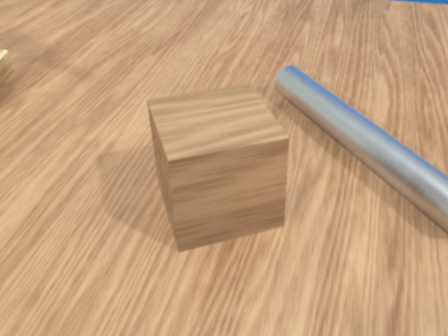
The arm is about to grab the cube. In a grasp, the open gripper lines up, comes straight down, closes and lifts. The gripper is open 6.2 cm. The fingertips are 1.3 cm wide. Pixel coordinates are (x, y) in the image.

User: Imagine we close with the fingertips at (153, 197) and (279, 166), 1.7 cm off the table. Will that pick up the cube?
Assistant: Yes.
